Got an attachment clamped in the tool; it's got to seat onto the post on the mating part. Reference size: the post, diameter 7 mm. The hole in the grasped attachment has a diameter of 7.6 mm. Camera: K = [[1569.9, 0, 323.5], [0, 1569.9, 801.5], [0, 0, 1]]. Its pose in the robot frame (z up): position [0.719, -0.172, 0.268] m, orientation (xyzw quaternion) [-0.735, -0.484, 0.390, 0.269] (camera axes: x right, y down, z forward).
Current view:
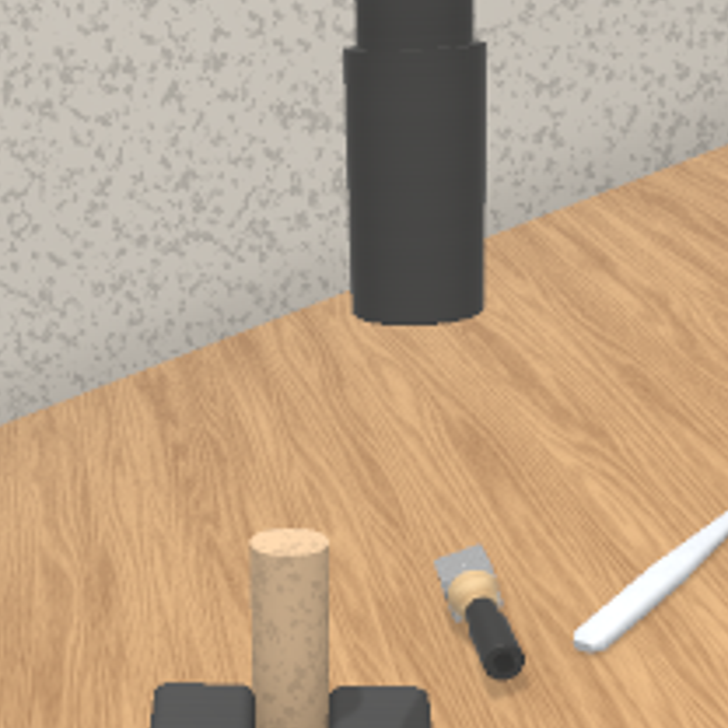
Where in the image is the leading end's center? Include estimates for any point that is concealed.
(418, 311)
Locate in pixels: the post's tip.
(289, 541)
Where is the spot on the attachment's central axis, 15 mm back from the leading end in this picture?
(416, 152)
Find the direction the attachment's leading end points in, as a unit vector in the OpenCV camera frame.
[0.04, 0.87, 0.48]
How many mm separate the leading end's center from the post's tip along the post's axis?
12.8 mm
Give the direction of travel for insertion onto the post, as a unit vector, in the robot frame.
[0.02, -0.33, -0.94]
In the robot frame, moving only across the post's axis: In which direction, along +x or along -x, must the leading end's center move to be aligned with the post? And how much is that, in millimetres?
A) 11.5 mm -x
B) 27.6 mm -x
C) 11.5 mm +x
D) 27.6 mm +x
D
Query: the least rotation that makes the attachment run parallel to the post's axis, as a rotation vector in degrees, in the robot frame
[-2, 1, -1]
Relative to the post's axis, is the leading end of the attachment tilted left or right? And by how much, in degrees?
2.6° right
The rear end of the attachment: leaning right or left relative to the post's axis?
Left
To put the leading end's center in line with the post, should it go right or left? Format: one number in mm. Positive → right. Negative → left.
-11.7
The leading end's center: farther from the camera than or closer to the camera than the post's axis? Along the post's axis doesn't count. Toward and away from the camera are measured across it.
Farther
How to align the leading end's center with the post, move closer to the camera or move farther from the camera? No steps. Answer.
Closer
